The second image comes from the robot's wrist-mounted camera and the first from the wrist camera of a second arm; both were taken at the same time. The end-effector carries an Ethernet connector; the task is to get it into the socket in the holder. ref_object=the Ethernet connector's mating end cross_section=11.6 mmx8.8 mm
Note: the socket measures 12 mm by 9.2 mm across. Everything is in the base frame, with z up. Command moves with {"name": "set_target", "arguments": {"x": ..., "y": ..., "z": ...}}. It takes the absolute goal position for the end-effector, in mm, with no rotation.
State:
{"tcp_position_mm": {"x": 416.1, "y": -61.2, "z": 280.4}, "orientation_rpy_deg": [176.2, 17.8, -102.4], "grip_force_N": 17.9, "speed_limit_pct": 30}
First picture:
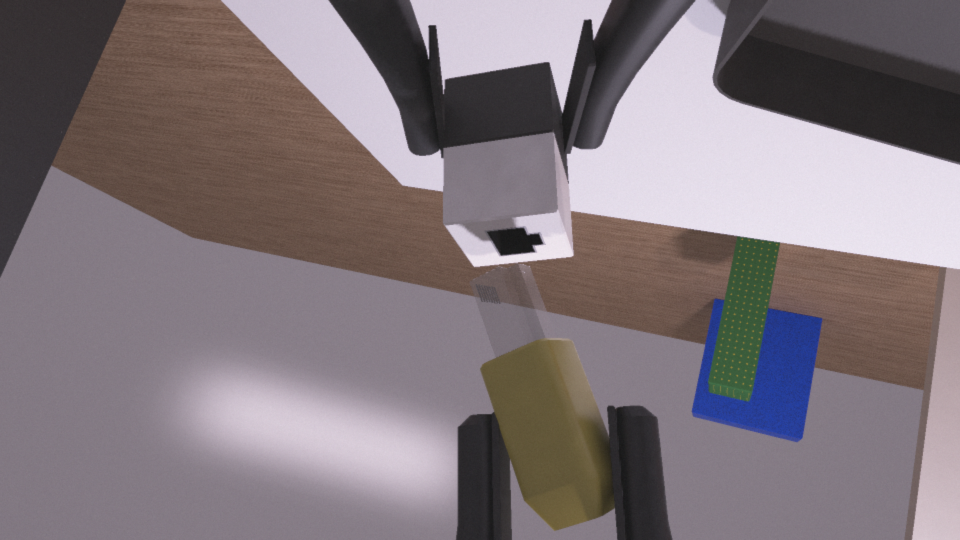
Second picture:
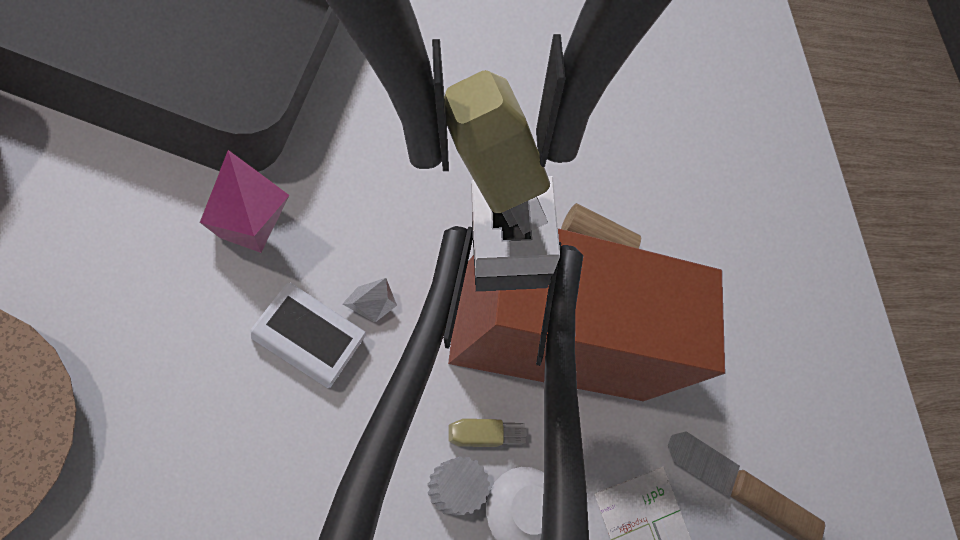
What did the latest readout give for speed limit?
30%
